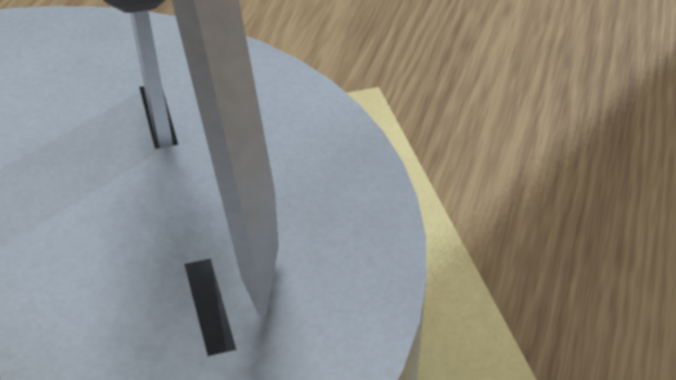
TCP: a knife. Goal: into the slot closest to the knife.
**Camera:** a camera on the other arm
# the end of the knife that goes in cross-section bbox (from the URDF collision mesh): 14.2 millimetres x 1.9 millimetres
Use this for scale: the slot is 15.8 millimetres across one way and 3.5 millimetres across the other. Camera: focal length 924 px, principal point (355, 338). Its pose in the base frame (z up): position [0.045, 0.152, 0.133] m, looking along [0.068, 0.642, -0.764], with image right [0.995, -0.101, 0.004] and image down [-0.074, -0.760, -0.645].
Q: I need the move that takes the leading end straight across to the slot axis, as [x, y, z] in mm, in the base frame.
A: [-7.5, -1.9, 0.0]
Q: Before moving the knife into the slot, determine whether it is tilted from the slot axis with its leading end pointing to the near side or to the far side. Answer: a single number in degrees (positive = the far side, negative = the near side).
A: 0
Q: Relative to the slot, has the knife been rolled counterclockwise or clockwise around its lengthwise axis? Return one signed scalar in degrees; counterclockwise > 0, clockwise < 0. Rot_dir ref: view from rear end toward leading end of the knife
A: -21
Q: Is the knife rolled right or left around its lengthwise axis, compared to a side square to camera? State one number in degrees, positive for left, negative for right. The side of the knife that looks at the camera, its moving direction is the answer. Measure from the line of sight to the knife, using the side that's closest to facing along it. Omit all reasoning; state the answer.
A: 17
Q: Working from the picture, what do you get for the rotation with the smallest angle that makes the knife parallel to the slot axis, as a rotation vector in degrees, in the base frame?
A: [-1, 5, 0]
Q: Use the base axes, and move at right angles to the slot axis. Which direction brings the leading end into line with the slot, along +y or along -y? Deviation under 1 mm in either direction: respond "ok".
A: -y
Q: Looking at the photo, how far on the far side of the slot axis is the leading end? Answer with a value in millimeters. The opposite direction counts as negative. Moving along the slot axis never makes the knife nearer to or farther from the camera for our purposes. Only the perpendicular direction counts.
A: 1
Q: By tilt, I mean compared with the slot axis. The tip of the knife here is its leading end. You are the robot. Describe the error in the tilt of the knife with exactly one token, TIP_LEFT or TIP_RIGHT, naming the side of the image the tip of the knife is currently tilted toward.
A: TIP_RIGHT
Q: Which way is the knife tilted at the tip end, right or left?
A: Right
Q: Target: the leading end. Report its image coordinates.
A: (268, 279)
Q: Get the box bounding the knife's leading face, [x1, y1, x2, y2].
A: [258, 246, 278, 314]
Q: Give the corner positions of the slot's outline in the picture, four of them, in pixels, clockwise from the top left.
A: (183, 263), (210, 258), (236, 349), (207, 356)
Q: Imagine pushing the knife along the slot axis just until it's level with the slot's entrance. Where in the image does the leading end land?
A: (269, 289)
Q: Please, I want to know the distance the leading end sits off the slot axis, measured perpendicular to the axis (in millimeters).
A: 8
